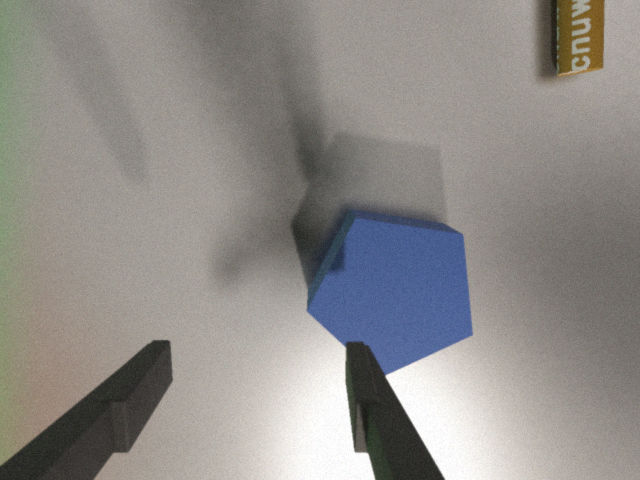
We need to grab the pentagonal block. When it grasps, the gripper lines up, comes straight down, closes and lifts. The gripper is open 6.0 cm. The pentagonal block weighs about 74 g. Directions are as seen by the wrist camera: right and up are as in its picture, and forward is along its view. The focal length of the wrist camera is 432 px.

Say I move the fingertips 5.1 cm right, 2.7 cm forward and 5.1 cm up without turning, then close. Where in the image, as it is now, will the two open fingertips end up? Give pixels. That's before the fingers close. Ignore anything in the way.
(318, 217) and (464, 219)

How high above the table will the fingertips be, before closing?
1.6 cm

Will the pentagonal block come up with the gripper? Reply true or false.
true
